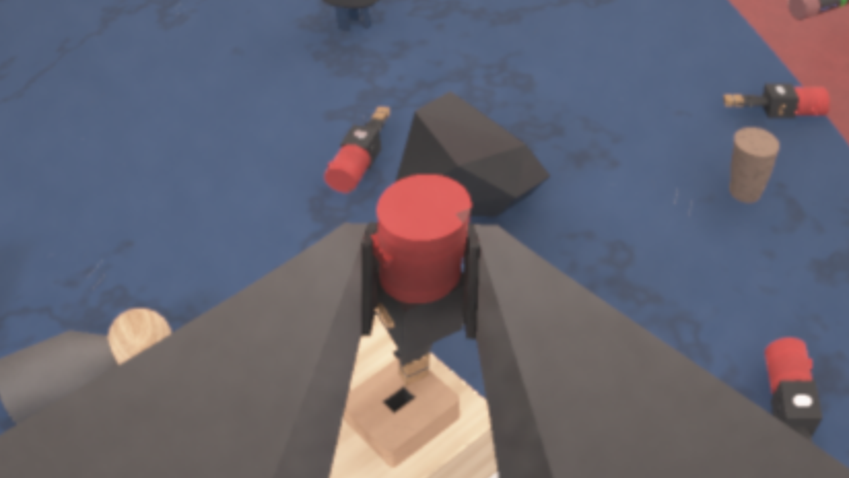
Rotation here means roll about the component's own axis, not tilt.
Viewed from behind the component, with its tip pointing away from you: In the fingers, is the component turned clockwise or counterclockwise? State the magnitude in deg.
counterclockwise, 30°

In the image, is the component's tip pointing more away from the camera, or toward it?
away
